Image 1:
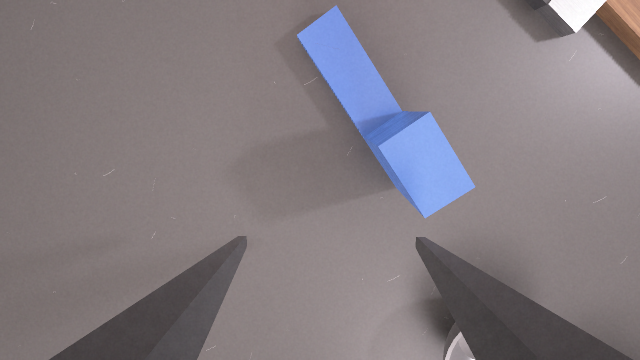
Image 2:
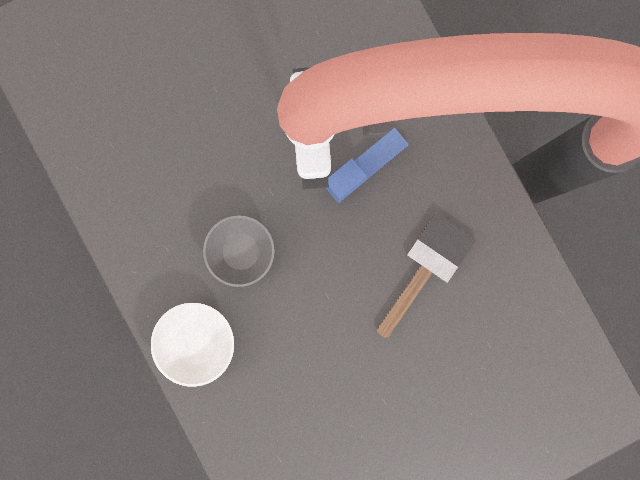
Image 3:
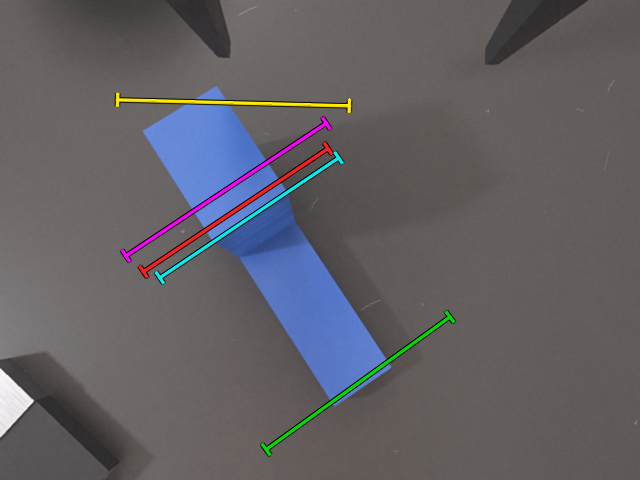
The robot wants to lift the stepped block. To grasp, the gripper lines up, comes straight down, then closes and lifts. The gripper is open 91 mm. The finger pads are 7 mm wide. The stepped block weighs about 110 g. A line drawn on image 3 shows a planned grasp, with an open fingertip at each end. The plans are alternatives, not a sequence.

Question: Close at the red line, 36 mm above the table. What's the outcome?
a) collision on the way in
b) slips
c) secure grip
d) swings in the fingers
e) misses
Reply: c

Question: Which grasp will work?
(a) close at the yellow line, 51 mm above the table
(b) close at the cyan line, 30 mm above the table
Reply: (b)

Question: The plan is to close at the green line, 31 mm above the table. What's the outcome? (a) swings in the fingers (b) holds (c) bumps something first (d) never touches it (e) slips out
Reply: d
